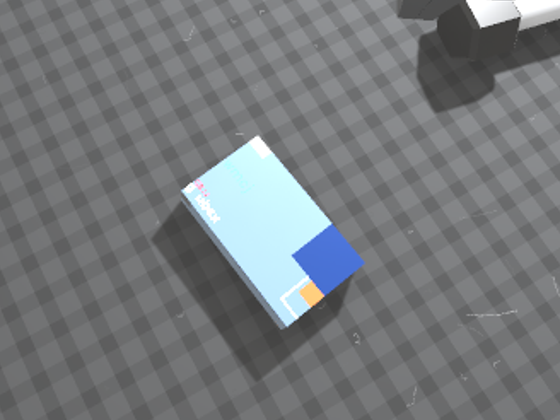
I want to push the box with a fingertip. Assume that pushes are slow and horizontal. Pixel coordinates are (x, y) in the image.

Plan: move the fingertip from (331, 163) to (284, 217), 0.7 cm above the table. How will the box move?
It slides along with almost no turn.
